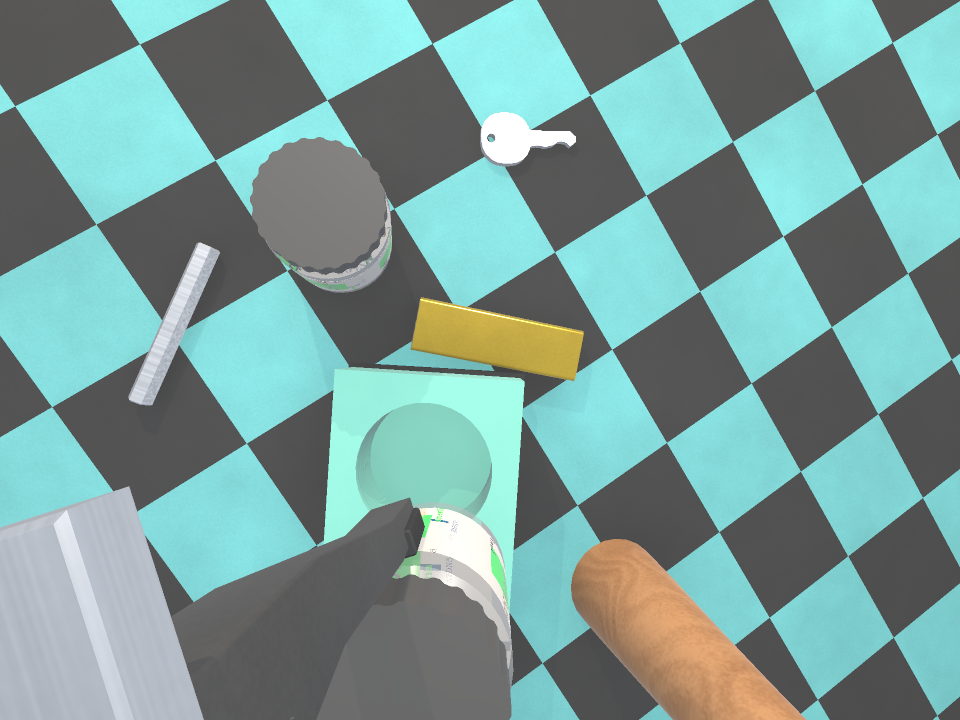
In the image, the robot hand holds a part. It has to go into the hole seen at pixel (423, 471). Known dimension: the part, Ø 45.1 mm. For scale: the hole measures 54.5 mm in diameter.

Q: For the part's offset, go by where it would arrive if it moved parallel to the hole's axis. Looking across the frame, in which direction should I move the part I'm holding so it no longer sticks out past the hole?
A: To the left.
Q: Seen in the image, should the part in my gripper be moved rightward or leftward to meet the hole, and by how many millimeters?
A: Leftward, 15.4 mm
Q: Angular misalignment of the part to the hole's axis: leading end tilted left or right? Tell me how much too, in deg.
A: 0 degrees
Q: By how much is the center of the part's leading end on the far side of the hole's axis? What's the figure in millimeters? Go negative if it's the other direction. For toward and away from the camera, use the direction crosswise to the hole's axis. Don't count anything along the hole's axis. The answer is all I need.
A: 18.9
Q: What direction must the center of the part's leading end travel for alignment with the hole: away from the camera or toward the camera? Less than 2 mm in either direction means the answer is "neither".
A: toward
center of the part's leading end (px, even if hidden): (434, 570)
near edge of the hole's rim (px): (446, 406)
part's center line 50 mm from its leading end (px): (412, 667)
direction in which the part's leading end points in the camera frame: [0.02, -0.01, 1.00]
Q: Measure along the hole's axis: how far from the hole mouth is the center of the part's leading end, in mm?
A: Can't tell exactly when looking along the axis: roughly 33 to 55 mm. A look from the side would settle it.
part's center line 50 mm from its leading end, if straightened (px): (412, 667)
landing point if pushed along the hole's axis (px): (444, 528)
